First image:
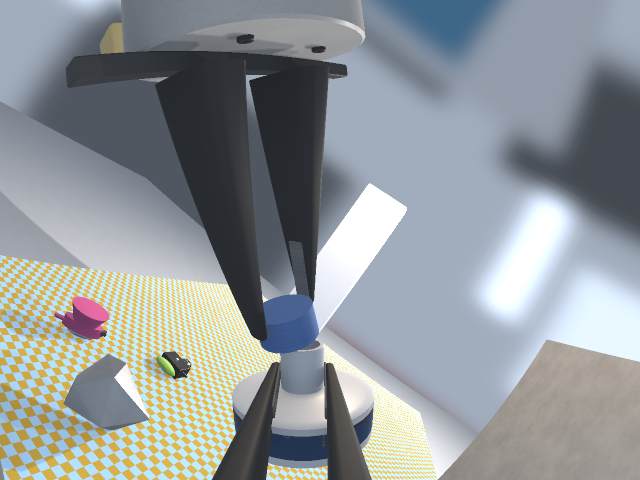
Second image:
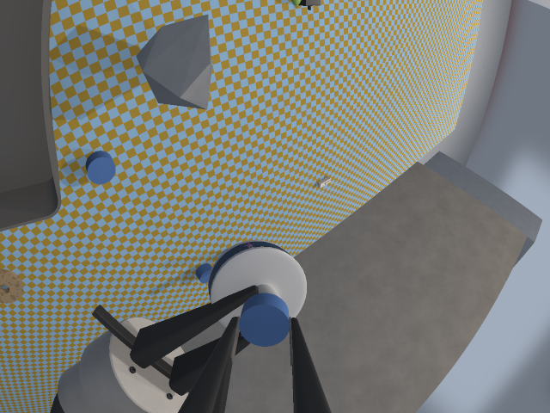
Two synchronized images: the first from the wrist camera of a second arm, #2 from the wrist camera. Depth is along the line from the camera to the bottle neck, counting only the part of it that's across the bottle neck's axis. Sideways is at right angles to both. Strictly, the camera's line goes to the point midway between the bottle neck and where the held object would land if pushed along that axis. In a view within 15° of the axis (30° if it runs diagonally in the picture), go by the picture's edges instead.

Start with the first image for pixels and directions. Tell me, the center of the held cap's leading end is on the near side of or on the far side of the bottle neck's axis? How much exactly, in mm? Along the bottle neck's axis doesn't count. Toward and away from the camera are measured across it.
1.6 mm to the near side

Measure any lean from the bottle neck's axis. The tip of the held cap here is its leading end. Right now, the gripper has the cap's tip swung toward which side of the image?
Right

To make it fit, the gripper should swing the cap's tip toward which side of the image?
Left

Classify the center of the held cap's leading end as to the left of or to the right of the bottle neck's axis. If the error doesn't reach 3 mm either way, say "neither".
Left

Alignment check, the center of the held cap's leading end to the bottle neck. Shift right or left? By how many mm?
5.1 mm right

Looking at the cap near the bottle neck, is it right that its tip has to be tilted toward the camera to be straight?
Yes

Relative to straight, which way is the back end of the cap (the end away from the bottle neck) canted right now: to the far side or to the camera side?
Camera side
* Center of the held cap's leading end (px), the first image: (289, 336)
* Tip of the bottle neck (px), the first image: (302, 344)
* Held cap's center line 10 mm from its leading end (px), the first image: (283, 316)
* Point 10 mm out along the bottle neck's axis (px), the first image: (301, 321)
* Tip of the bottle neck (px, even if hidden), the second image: (271, 313)
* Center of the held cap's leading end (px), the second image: (265, 313)
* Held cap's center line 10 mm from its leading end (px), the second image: (264, 322)
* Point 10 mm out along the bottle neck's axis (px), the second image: (276, 322)
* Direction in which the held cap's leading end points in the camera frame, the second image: [0.02, -0.15, 0.99]
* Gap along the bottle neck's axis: 4.0 mm
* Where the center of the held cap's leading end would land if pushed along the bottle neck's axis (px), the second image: (263, 310)
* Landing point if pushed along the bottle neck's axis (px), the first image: (289, 345)

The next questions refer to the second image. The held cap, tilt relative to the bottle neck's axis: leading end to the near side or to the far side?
Far side

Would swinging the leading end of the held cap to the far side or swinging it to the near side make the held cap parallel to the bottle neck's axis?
Near side

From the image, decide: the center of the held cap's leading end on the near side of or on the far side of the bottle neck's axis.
Near side

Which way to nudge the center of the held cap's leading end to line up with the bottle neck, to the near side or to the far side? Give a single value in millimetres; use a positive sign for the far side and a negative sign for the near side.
+4.5
